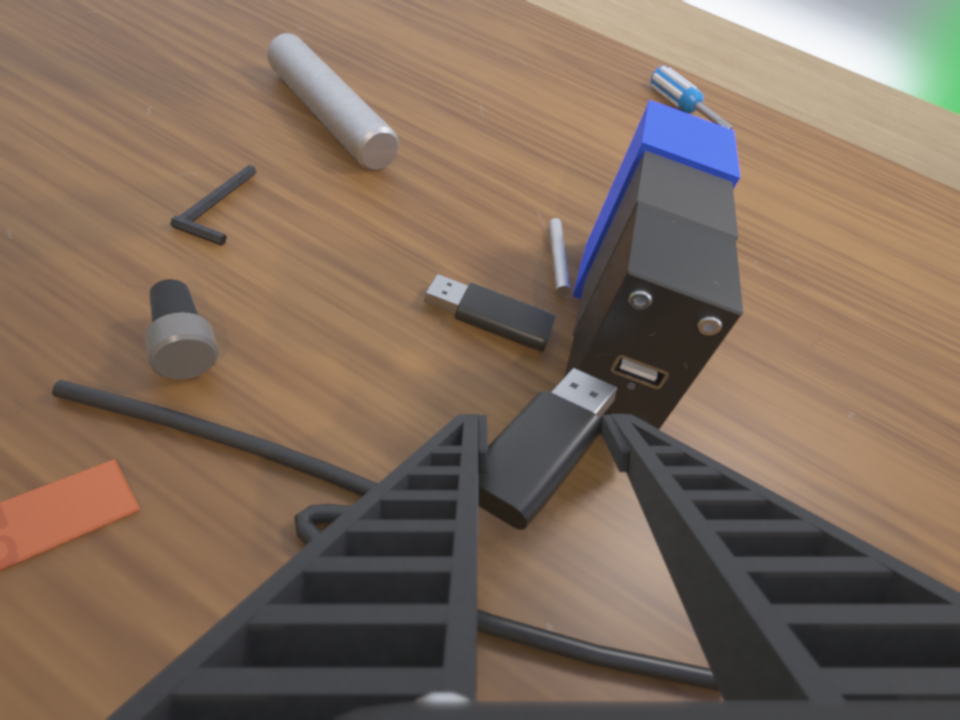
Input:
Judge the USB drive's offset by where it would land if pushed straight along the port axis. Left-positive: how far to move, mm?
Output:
-11 mm
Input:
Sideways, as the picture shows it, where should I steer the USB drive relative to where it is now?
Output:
Further right
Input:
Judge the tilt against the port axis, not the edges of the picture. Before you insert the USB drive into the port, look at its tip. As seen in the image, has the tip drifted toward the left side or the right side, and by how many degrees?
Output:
The right side, 21 degrees
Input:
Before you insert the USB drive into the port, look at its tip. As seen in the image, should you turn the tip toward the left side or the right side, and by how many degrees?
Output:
The left side, 21 degrees
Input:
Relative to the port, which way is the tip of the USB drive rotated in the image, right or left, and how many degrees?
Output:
Right, 21 degrees
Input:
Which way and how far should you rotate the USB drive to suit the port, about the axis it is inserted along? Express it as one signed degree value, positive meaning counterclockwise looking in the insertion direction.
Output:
-15°
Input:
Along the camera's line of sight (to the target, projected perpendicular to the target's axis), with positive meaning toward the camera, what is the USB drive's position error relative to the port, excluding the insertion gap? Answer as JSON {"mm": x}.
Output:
{"mm": 3}
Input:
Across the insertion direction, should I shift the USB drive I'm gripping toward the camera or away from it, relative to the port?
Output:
I should shift it away from the camera.
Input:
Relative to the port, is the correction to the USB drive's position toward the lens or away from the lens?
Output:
Away from the lens
